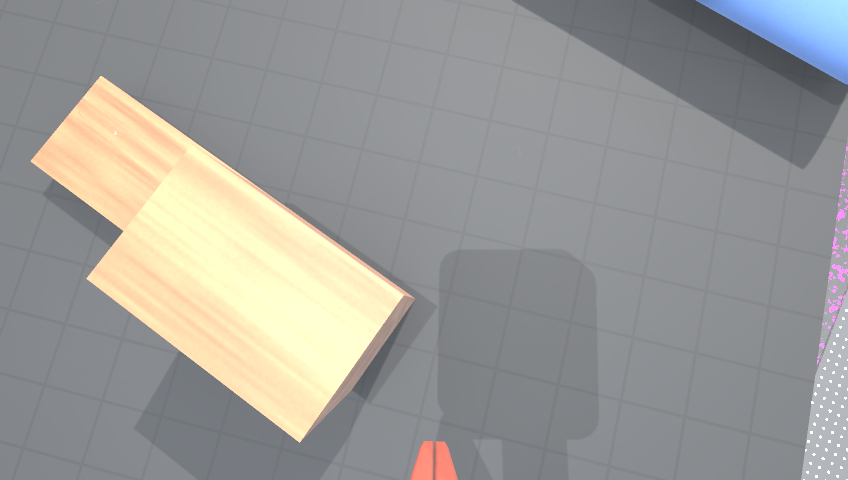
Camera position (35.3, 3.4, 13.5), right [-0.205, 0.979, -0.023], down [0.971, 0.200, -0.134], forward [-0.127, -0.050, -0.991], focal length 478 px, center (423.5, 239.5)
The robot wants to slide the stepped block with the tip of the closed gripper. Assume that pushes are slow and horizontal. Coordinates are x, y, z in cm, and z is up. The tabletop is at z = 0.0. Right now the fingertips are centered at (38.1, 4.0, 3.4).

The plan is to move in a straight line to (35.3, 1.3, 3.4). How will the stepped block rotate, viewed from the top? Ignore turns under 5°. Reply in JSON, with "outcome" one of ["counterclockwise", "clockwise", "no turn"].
{"outcome": "counterclockwise"}
